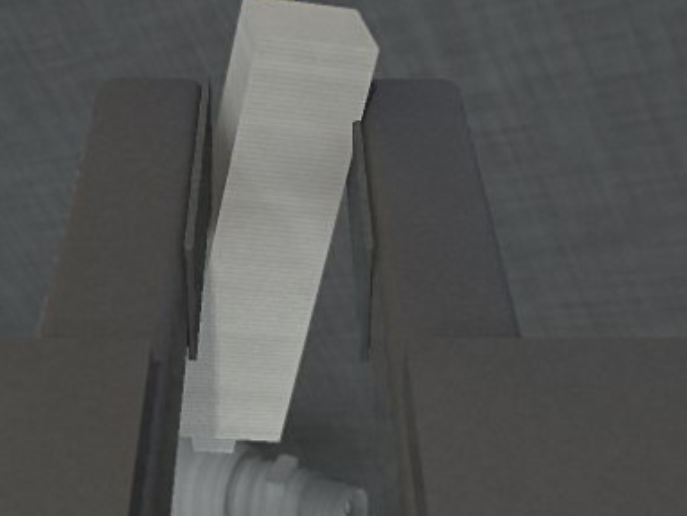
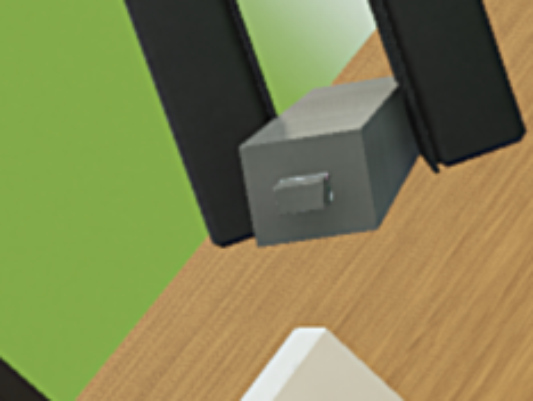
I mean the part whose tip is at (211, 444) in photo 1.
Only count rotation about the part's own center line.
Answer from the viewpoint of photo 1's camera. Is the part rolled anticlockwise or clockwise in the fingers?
Anticlockwise
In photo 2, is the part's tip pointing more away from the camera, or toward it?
Toward
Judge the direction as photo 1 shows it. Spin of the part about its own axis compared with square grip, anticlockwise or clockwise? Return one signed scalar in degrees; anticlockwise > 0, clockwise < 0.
10
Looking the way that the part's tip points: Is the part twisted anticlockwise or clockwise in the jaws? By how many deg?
10° anticlockwise
